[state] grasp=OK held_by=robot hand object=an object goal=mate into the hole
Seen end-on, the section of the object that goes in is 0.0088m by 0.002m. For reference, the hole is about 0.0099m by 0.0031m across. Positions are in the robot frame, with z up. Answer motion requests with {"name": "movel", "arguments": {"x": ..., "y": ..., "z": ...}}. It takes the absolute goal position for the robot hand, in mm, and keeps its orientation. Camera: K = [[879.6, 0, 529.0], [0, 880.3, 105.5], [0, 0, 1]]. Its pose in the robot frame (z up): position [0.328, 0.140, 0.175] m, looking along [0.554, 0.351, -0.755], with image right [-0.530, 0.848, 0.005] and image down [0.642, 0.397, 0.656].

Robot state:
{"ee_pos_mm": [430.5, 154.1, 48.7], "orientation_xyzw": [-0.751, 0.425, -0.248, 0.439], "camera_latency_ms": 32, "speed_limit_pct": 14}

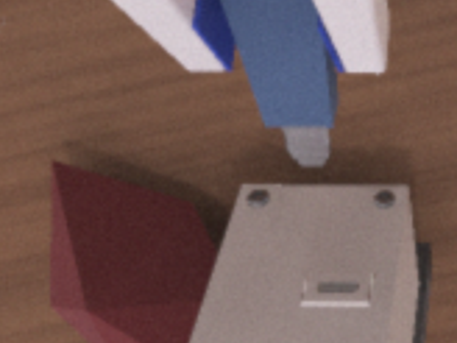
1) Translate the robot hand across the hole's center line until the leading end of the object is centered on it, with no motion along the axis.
{"name": "movel", "arguments": {"x": 430.5, "y": 154.1, "z": 48.7}}
